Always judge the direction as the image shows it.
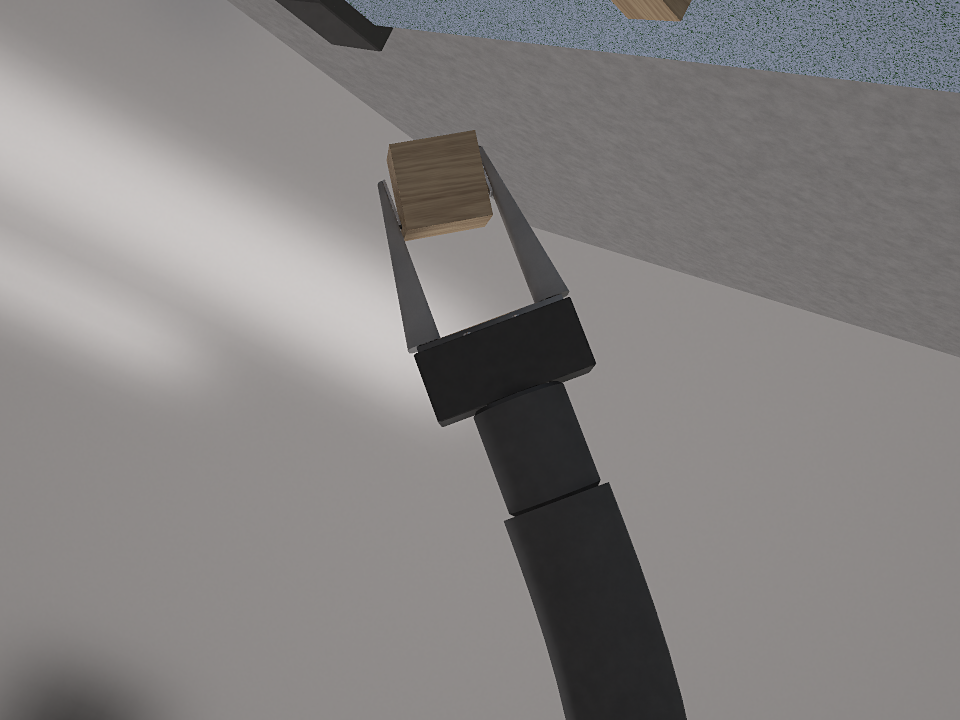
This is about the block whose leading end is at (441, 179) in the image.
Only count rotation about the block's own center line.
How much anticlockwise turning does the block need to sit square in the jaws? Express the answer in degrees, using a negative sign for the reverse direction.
9
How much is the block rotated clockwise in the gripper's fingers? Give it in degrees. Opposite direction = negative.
9
